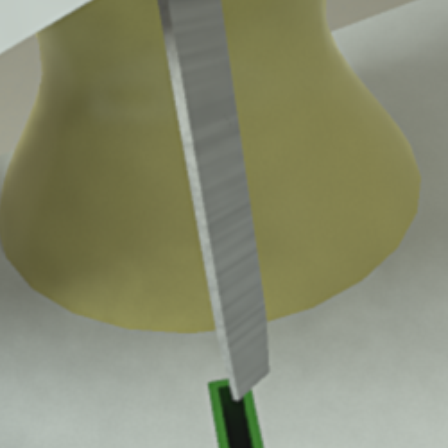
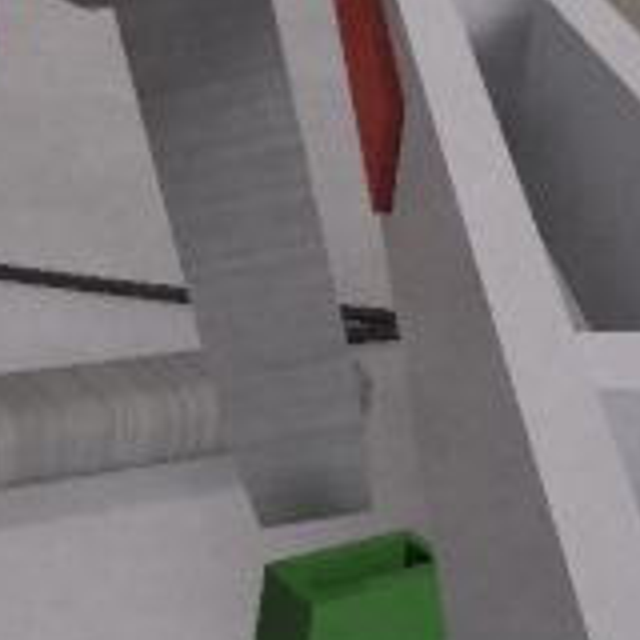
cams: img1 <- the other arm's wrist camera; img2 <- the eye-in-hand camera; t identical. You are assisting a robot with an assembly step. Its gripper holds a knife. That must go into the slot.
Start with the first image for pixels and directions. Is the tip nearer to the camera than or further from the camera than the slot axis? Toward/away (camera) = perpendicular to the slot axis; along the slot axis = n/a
further

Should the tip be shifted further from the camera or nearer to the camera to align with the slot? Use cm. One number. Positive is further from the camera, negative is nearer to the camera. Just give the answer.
-0.26

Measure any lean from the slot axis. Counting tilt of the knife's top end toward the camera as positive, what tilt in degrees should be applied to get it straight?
23°

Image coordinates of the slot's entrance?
(235, 418)

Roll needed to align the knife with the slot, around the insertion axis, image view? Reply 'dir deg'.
ccw 35

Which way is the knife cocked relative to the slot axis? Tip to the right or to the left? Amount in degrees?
0°

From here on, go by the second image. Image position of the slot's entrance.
(363, 564)

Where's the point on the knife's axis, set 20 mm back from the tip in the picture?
(263, 298)

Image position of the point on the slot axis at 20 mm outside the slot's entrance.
(401, 314)

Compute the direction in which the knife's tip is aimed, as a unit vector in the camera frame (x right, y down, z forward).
[0.25, 0.89, 0.38]

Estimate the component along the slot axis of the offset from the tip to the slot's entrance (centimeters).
0.28

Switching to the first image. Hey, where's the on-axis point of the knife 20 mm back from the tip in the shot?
(228, 233)

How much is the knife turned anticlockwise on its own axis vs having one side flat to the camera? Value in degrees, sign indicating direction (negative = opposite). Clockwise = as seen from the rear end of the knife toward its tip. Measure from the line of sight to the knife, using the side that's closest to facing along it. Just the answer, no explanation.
-33

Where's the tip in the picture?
(252, 385)

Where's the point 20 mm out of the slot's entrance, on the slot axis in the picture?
(214, 304)

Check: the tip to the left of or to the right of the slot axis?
right

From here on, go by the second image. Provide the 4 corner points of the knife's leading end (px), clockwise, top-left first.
(260, 523), (371, 505), (372, 511), (260, 529)

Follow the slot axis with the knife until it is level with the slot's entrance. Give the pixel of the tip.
(311, 551)

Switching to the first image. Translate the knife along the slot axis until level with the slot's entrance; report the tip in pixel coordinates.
(254, 399)

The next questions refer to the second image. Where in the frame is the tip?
(316, 517)
